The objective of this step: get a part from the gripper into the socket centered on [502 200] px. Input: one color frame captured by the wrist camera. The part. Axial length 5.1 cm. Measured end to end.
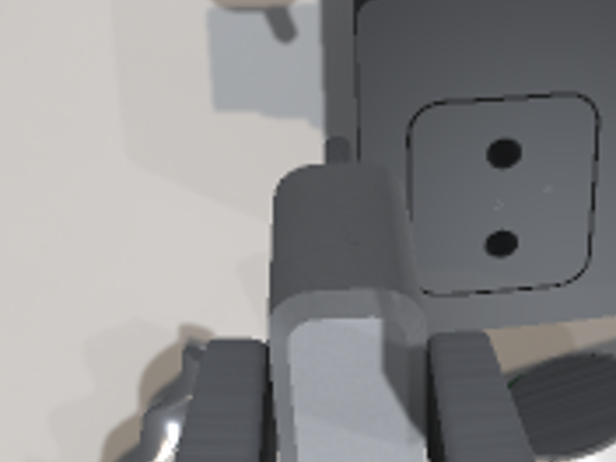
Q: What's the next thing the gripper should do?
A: Tilt the part's tail end 3 degrees towards the camera, pivoting on its tip. Move the part 27 mm right and 13 mm away from the camera. Then guide it straight in.
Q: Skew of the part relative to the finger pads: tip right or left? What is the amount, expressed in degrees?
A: 0 degrees
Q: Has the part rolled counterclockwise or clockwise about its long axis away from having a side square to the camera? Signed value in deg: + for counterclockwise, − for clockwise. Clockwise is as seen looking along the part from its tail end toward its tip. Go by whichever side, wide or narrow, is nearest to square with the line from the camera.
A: -1
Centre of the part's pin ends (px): [338, 195]
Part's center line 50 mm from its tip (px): [350, 414]
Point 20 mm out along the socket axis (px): [522, 263]
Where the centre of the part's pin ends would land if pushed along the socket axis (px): [337, 166]
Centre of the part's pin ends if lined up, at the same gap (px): [511, 229]
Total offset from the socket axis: 29 mm
